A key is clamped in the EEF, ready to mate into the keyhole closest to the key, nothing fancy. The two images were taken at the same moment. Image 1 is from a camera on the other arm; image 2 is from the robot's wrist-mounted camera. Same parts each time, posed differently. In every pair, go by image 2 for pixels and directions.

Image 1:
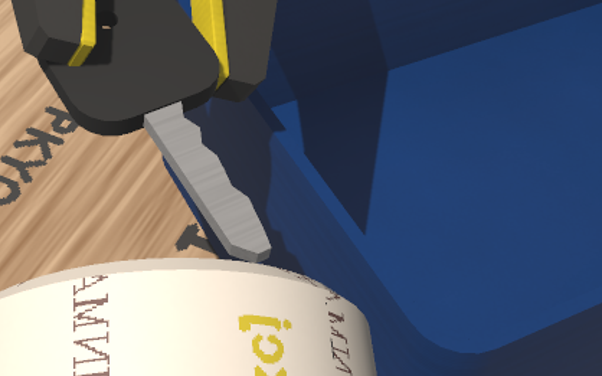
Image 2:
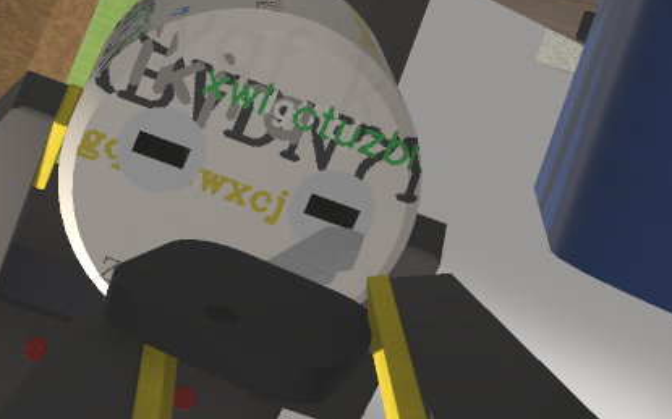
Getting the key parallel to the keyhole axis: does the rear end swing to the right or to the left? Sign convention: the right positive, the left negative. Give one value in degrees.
+19
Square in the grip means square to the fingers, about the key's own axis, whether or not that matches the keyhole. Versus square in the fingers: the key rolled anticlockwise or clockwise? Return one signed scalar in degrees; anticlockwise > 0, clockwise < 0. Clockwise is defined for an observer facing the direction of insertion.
-22
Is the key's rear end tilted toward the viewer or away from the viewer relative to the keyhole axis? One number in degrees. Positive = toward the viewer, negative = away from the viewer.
+19
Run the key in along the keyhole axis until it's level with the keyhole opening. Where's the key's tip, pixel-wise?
(347, 205)
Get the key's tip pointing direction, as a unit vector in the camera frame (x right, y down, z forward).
[0.29, 0.07, 0.96]

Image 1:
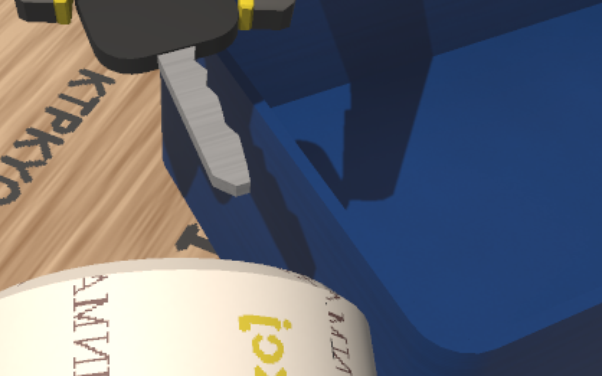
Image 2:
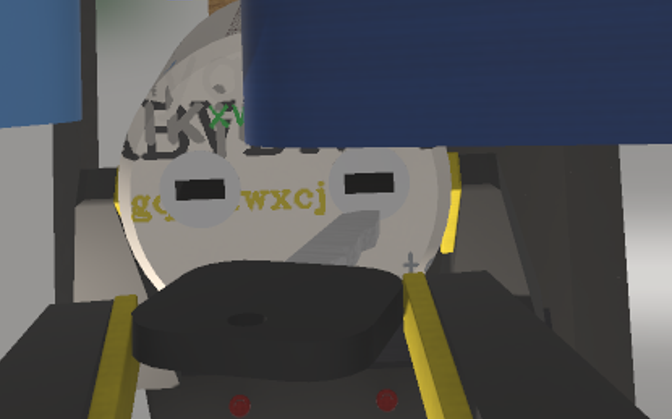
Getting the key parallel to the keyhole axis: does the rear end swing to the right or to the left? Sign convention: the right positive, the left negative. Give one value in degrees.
+16
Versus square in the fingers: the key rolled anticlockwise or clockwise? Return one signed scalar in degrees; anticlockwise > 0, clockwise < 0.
-2
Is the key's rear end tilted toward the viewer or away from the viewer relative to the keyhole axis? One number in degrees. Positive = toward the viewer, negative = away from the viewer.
+9
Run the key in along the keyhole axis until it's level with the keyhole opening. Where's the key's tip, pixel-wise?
(368, 163)
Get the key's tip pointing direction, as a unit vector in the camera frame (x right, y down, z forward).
[0.28, 0.00, 0.96]

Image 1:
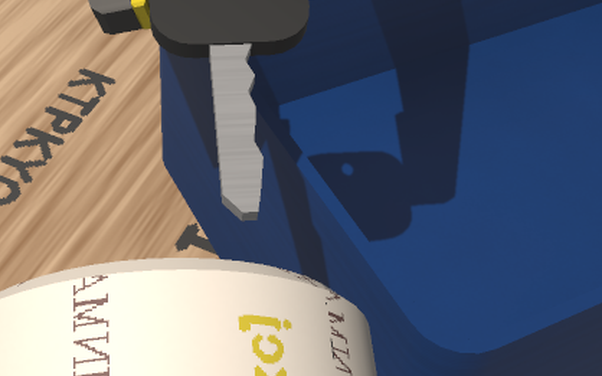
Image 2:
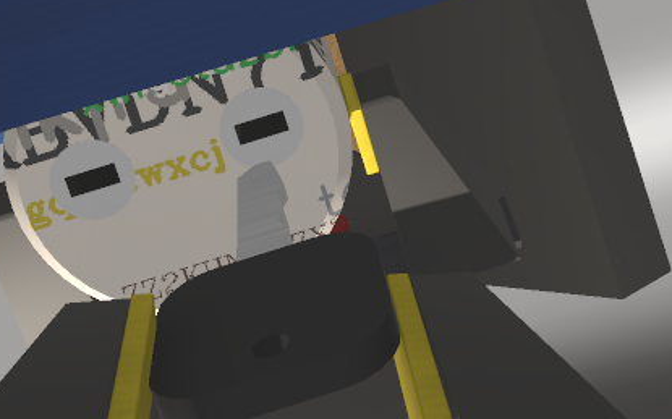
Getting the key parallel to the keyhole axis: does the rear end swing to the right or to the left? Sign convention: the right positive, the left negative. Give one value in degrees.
0
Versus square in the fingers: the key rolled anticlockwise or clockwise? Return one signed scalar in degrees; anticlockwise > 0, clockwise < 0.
+14
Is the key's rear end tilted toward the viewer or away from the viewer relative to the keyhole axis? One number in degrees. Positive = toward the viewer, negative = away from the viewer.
0
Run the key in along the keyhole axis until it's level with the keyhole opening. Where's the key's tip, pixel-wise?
(262, 128)
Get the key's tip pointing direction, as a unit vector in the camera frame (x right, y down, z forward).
[-0.09, -0.19, 0.98]
